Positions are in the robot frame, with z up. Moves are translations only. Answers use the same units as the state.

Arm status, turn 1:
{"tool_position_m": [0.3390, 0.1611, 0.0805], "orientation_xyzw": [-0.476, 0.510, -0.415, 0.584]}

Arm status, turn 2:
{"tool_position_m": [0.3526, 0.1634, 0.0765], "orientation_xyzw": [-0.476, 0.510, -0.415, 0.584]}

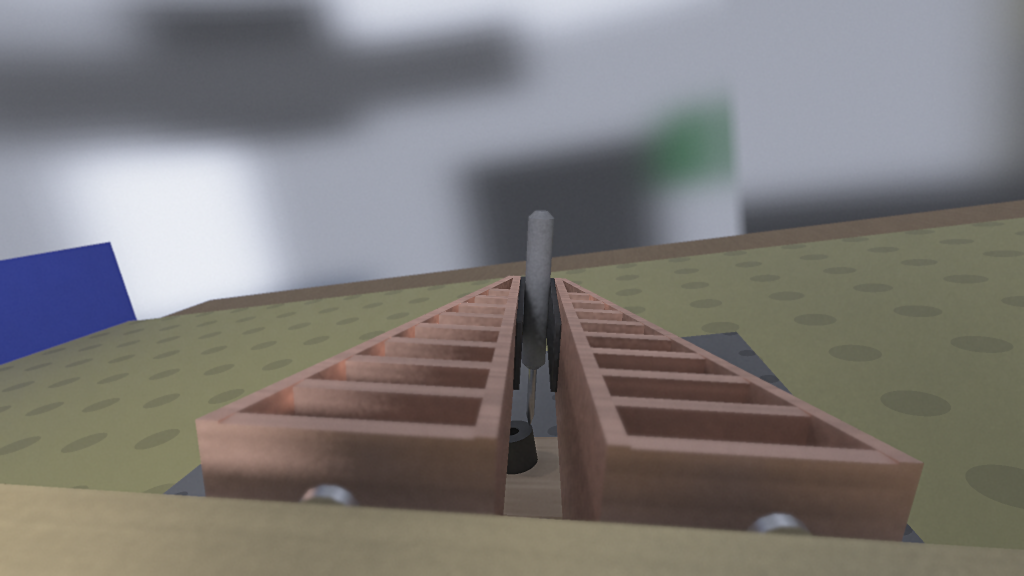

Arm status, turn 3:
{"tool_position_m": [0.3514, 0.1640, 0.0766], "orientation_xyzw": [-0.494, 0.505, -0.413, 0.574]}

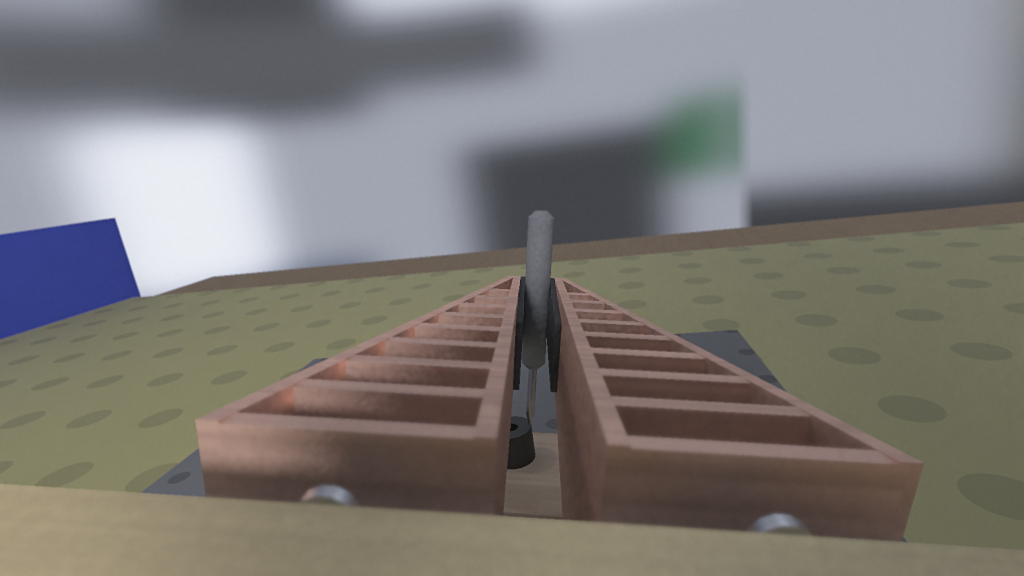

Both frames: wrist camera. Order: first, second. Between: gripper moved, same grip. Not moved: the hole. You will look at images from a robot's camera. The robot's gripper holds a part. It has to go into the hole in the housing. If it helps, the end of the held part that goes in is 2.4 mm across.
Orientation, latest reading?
[-0.494, 0.505, -0.413, 0.574]
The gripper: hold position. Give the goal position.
[0.3514, 0.1640, 0.0766]
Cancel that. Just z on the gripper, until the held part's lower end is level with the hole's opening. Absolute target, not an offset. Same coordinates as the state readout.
[0.3514, 0.1640, 0.0764]
